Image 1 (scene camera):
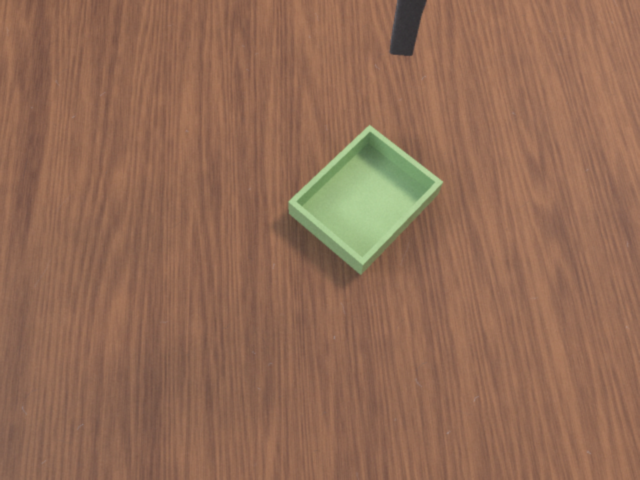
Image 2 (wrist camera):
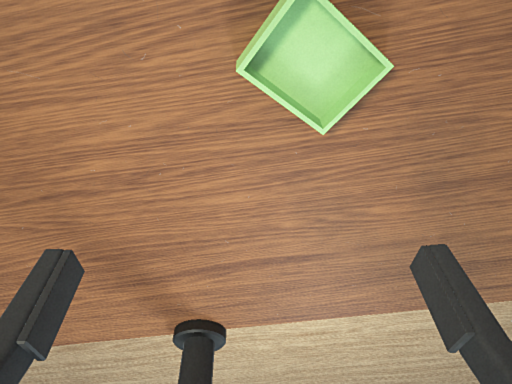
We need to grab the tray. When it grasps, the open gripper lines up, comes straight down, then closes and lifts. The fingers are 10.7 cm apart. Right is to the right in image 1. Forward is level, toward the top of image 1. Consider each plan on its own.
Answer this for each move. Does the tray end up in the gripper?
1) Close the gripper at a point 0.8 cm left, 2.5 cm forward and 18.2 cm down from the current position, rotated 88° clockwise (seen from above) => No
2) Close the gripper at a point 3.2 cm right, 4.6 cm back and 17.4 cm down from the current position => No
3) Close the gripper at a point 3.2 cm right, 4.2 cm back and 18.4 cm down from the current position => No
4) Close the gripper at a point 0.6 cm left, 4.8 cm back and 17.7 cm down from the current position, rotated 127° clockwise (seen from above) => Yes
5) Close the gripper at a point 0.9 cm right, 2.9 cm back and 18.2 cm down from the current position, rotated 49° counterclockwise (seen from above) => Yes
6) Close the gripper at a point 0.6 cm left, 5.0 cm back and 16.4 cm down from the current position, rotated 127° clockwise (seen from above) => No
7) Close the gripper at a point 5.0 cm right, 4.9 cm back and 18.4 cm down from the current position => No
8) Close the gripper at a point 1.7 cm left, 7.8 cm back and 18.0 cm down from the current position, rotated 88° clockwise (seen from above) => No
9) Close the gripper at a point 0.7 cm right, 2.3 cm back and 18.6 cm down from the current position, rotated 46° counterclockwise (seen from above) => Yes
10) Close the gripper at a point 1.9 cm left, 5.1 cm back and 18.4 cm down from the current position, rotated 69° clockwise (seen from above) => No
